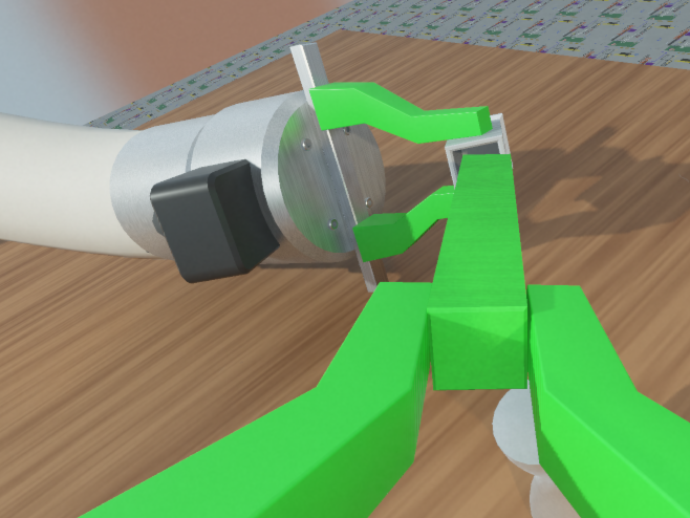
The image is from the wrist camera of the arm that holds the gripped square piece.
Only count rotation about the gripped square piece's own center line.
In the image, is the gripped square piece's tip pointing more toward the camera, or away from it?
away
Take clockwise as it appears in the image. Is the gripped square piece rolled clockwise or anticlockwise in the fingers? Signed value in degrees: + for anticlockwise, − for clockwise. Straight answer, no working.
+3
